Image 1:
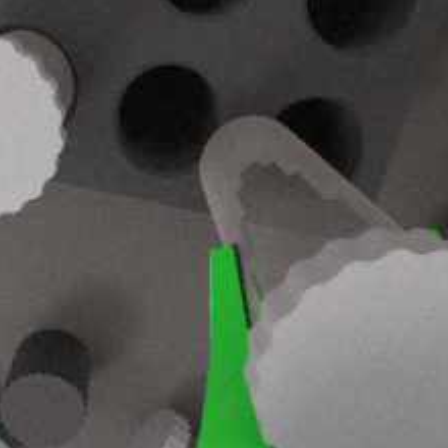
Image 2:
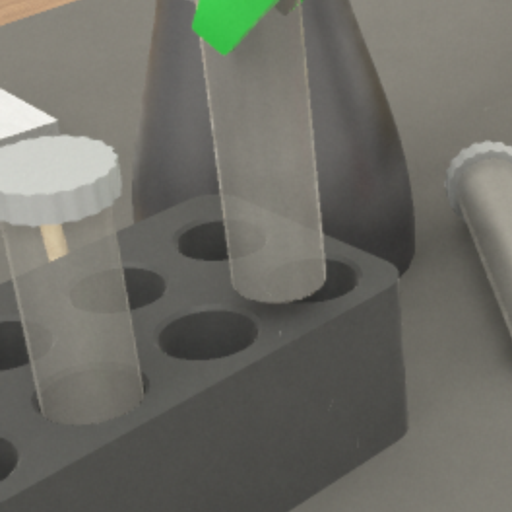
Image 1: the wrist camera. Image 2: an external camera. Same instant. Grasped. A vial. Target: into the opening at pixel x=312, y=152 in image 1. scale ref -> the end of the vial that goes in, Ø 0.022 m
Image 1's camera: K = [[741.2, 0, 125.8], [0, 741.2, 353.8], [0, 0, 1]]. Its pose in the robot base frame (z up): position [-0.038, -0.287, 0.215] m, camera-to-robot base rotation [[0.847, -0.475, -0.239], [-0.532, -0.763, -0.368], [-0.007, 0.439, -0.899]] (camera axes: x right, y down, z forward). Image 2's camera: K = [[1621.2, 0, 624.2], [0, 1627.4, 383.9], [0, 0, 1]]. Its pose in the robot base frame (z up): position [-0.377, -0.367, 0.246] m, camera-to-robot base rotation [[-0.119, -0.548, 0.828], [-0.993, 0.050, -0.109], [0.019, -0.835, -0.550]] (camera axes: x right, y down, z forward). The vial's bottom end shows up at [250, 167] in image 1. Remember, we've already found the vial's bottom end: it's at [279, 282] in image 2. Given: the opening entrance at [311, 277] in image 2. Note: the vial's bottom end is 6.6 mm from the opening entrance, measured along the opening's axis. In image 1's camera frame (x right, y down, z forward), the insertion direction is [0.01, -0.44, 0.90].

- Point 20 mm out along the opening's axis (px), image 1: [334, 171]
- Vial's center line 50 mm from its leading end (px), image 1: [295, 235]
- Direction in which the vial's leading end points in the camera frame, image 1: [0.01, -0.44, 0.90]
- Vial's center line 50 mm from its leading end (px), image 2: [257, 84]
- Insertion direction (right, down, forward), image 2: [-0.02, 0.84, 0.55]
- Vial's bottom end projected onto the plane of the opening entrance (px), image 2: [282, 306]
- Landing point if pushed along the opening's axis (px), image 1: [245, 161]
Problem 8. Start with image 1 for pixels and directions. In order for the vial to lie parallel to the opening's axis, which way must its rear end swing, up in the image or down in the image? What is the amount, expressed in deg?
0 degrees
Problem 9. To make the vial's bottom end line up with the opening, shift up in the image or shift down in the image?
Up
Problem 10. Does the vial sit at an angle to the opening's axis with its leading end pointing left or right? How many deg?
0 degrees
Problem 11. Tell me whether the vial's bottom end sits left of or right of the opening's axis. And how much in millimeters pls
Left, 14.8 mm
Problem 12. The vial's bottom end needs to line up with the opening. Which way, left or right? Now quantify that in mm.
Right, 14.8 mm
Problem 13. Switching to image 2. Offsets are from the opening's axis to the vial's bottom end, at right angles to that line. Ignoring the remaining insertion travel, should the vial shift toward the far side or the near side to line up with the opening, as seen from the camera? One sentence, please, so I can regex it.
It should shift toward the far side.
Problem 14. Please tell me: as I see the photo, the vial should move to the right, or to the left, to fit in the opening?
To the right
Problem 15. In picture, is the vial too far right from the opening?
No
